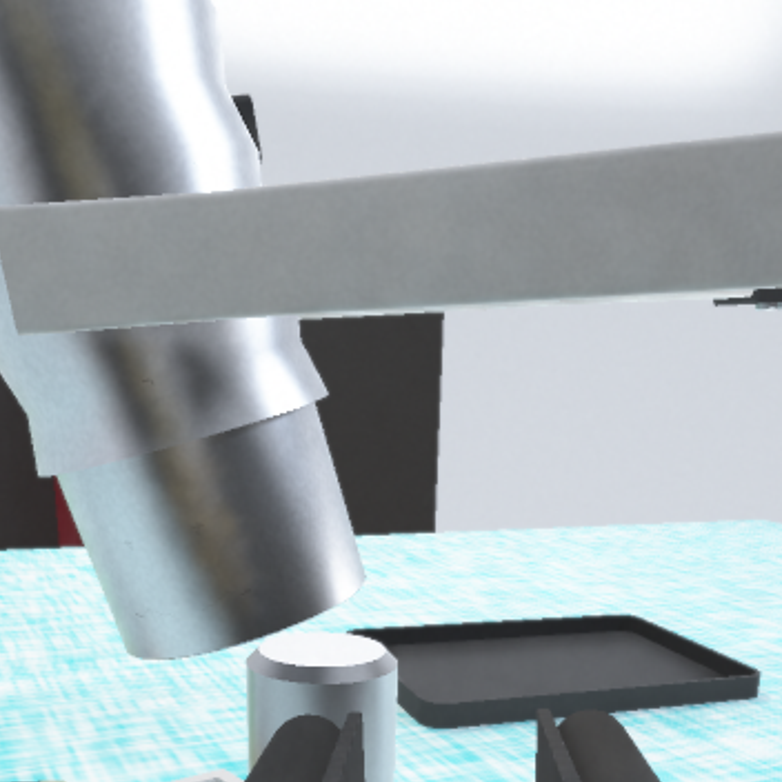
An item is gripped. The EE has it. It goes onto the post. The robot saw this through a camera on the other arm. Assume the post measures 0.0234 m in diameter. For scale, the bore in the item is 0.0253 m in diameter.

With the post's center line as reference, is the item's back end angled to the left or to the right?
Left
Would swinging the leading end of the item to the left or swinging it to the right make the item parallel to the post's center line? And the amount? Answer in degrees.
17° left
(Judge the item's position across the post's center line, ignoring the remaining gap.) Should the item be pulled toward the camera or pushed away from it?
pushed
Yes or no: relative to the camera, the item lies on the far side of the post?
No
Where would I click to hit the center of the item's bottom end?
(248, 611)
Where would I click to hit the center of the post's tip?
(322, 648)
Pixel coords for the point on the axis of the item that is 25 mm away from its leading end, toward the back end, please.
(183, 426)
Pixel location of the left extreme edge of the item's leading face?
(128, 646)
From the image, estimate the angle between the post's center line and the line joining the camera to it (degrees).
74
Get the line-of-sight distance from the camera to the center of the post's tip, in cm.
16.0 cm
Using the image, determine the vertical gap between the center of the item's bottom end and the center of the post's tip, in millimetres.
10
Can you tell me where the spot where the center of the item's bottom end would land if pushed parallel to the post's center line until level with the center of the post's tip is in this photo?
(249, 679)
